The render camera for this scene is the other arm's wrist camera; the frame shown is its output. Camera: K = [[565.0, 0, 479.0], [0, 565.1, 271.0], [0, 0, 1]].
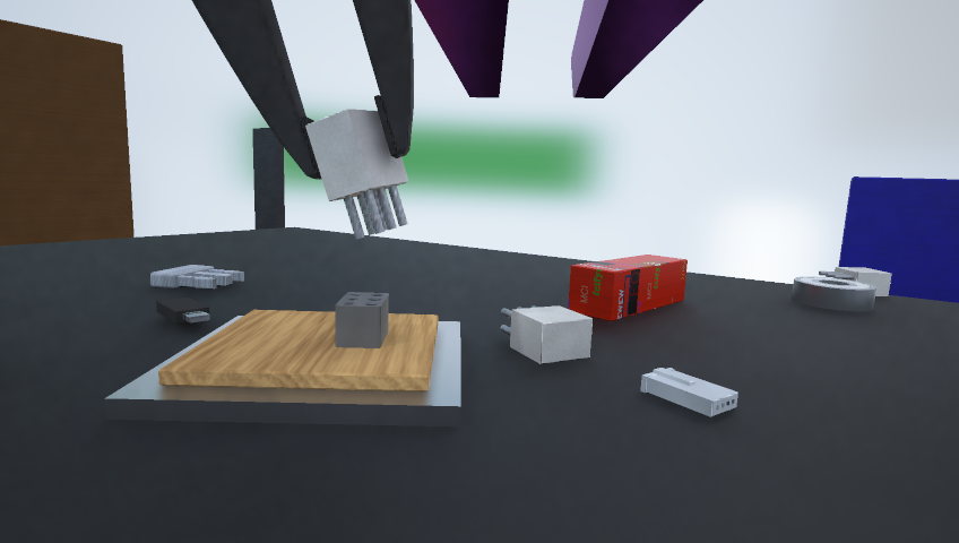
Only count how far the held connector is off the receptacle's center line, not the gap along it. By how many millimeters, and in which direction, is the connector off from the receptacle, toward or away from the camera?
13 mm toward the camera

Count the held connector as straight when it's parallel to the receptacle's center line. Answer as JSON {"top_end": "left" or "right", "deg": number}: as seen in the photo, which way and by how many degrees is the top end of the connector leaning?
{"top_end": "left", "deg": 17}

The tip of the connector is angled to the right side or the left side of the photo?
It is angled to the right side.

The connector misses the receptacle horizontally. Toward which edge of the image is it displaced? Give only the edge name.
right

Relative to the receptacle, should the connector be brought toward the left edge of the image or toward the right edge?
It should be brought toward the left edge.

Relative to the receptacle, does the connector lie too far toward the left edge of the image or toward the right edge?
It lies too far toward the right edge.

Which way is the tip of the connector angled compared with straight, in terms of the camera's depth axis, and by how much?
Toward the camera, 5°
